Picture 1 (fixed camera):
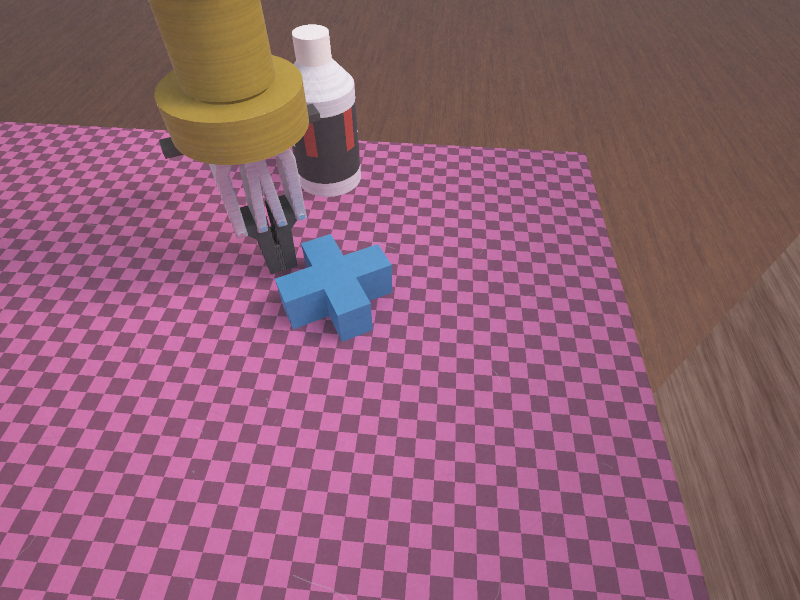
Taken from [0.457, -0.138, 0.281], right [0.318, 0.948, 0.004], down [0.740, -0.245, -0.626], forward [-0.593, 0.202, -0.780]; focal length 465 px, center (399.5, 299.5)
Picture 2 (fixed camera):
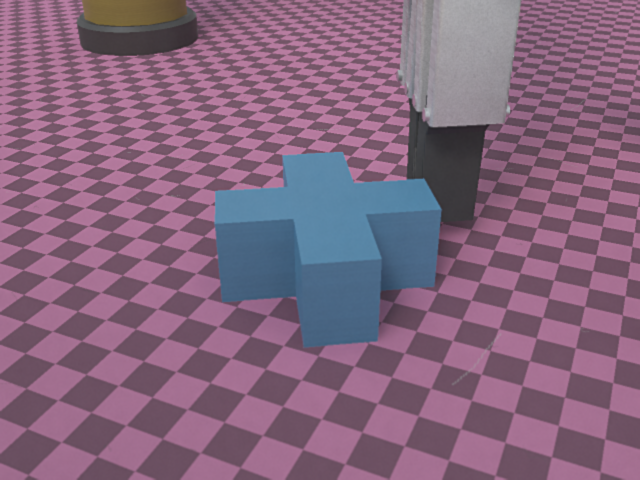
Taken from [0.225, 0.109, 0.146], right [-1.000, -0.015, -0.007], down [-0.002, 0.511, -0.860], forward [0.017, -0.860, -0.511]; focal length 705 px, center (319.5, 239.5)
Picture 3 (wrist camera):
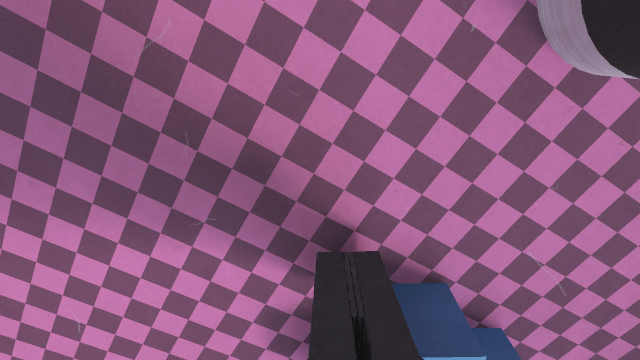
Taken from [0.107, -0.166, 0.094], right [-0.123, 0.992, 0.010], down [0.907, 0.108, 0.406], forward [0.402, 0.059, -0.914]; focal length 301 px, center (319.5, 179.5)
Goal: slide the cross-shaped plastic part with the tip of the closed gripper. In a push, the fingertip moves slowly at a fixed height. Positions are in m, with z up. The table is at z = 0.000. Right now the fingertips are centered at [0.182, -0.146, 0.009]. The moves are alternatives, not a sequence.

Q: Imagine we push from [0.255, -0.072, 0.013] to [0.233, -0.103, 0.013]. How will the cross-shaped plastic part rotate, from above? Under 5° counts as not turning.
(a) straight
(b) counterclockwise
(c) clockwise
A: a

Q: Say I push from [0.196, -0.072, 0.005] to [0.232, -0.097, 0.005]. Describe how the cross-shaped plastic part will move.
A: It slides, and turns clockwise by about 25° (seen from above).

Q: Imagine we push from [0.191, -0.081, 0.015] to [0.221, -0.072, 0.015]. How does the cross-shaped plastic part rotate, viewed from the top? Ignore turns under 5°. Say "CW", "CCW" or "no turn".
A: CW

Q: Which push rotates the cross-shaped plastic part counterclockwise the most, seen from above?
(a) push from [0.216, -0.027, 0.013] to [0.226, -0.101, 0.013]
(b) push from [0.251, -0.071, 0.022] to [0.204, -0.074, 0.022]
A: (b)

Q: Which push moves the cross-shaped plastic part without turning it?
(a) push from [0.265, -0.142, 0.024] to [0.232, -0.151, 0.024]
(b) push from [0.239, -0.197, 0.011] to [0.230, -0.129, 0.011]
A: (b)
